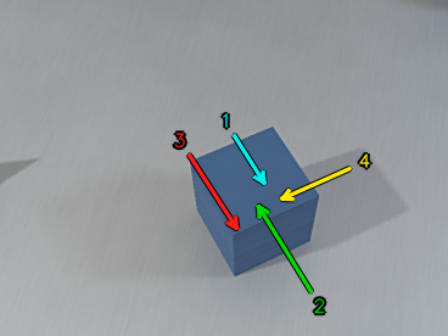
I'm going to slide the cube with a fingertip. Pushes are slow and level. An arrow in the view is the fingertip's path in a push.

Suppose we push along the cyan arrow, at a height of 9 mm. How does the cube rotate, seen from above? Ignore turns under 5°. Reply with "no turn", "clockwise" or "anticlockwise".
clockwise
